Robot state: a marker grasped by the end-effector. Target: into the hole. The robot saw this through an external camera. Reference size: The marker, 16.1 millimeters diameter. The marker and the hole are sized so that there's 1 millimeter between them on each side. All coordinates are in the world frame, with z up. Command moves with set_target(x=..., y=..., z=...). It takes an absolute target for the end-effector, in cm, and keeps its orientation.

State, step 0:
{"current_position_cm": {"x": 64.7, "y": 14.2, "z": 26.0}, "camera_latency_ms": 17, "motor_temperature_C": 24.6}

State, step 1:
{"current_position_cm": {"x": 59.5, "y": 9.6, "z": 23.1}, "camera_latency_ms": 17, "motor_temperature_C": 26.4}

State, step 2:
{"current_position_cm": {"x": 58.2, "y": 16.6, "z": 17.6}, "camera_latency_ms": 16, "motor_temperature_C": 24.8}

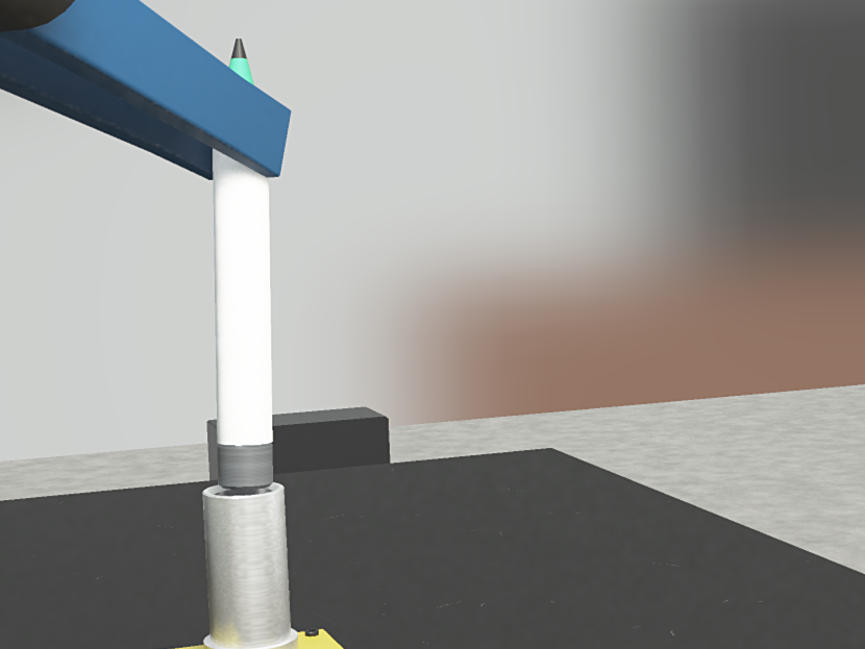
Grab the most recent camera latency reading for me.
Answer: 16 ms

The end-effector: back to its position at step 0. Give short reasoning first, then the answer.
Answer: Now at {"x": 58.2, "y": 16.6, "z": 17.6}
Move by {"x": 6.5, "y": -2.4, "z": 8.4}
x: 58.2 + 6.5 = 64.7
y: 16.6 - 2.4 = 14.2
z: 17.6 + 8.4 = 26.0
Final answer: set_target(x=64.7, y=14.2, z=26.0)
